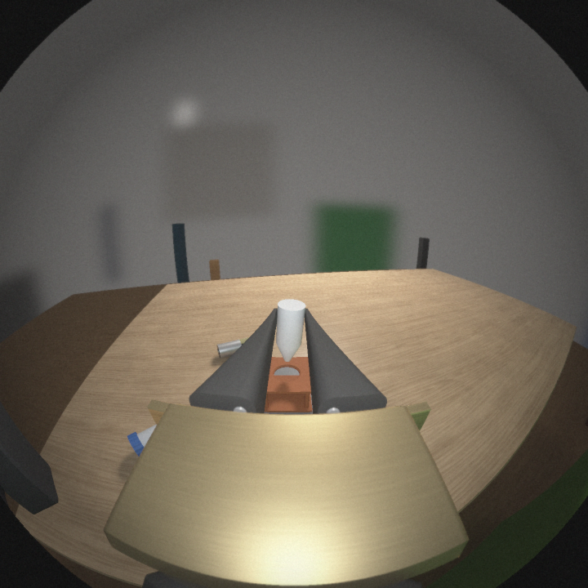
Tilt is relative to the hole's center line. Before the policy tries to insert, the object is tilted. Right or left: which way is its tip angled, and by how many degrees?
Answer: Left, 4.3 degrees

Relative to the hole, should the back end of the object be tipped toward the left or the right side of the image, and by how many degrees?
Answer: Toward the left side, 4.3 degrees

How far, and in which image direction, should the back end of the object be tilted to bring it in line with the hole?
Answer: 4.3° to the left

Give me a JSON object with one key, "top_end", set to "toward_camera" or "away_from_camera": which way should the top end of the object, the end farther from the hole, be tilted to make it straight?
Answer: {"top_end": "away_from_camera"}
